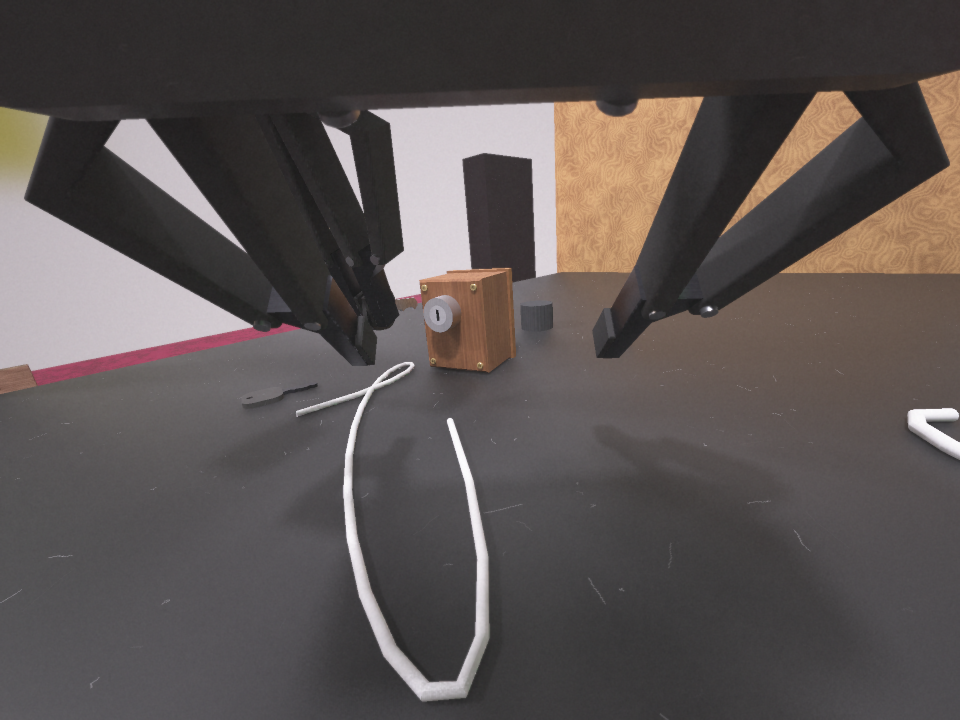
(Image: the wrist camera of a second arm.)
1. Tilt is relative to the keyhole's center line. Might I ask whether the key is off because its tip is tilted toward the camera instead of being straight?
No
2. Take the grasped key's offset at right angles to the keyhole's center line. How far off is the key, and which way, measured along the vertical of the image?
11.7 mm toward the top
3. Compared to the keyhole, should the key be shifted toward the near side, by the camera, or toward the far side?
Toward the far side, 3.8 mm.
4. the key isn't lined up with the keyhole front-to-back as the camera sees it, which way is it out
forward, toward the camera
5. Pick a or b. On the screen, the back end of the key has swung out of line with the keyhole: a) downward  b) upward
b
